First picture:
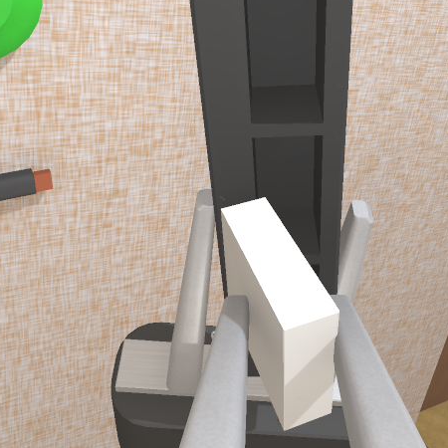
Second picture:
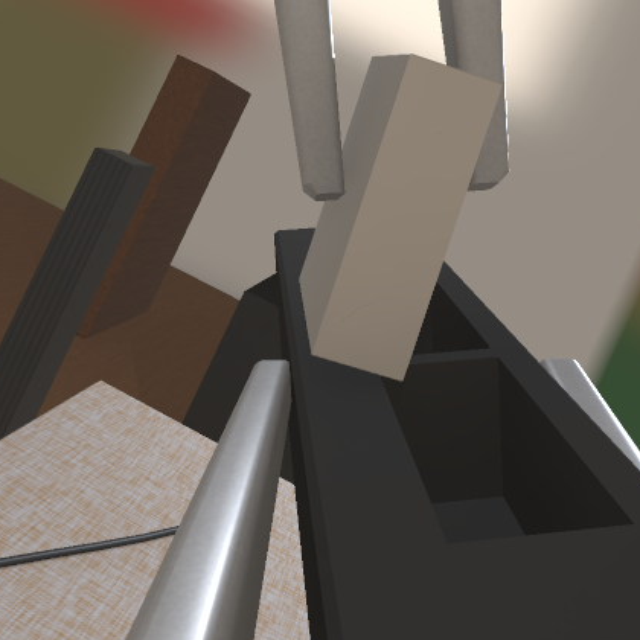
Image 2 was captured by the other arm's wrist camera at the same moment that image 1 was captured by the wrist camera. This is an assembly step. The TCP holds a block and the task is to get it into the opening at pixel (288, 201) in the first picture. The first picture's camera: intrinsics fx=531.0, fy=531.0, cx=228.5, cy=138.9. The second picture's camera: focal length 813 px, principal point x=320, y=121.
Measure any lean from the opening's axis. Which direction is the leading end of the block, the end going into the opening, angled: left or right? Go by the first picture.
left
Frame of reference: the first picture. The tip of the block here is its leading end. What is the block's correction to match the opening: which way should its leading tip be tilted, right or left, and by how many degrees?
Right, 21 degrees
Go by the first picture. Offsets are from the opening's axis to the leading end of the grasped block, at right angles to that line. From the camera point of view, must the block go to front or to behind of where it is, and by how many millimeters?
To front, 18.0 mm
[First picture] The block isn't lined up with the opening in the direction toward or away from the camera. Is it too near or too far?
Too far
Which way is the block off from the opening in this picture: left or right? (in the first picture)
left
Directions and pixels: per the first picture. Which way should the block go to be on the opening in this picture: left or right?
right
